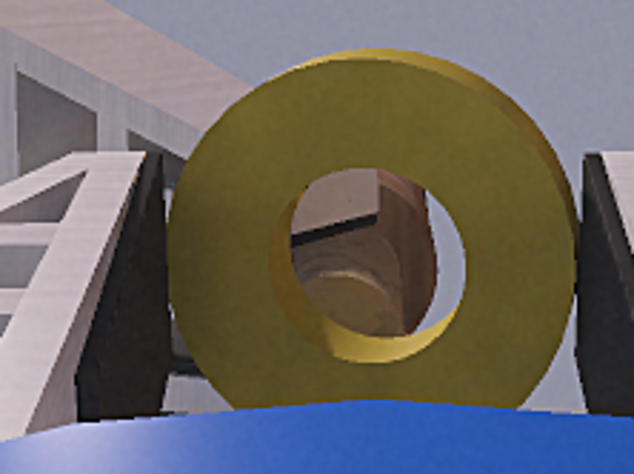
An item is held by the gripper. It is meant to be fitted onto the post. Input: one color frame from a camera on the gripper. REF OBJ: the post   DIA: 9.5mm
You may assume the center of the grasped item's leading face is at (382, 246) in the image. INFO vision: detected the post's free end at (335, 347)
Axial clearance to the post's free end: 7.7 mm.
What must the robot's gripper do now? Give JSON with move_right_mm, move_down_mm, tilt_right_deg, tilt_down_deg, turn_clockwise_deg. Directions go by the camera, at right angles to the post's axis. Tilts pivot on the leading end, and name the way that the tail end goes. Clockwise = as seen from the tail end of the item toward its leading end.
{"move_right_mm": -3.2, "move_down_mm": 8.1, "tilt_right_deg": 10, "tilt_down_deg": -3, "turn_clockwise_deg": 0}
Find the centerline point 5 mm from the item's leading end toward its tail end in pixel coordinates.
(368, 263)
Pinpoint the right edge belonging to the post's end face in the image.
(391, 346)
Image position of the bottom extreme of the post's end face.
(336, 401)
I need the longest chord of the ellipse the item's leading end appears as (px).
397 px
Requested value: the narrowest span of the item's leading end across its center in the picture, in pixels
379 px
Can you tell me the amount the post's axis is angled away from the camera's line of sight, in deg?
12 degrees
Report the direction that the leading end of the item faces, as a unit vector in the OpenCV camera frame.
[0.15, -0.21, 0.97]
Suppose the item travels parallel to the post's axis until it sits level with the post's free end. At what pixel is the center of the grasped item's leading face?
(382, 227)
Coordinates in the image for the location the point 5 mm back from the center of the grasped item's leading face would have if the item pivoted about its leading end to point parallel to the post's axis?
(383, 259)
